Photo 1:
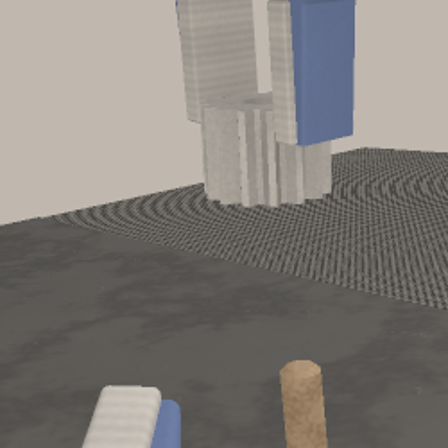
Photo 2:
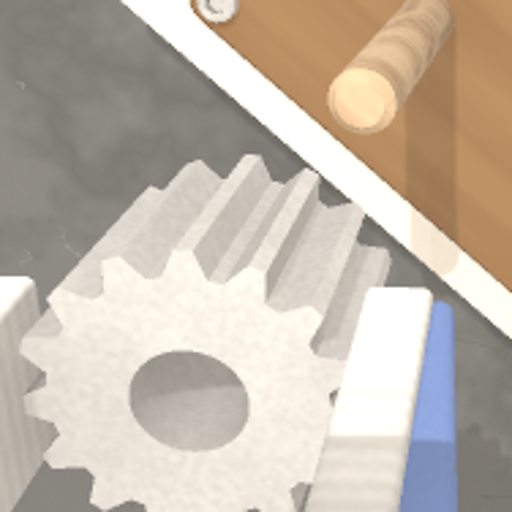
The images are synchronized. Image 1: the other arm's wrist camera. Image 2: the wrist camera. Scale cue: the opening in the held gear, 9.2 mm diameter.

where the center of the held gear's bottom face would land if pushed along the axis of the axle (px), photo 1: (285, 370)
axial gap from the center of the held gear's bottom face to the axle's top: 39 mm
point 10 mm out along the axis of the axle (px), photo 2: (337, 132)
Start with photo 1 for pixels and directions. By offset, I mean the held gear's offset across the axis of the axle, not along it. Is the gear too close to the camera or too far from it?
Too close
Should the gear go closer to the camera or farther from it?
Farther
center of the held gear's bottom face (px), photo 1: (268, 190)
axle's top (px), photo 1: (299, 365)
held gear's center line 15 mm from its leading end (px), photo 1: (265, 117)
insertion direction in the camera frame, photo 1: [0.08, 0.97, 0.23]
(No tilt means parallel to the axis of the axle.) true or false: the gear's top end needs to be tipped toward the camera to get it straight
false
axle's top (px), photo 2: (359, 105)
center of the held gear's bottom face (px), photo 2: (254, 283)
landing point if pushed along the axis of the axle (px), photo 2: (361, 134)
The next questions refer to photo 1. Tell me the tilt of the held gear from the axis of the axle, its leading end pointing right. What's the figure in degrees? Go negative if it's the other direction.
-3
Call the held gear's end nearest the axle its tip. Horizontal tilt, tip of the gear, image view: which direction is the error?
Left
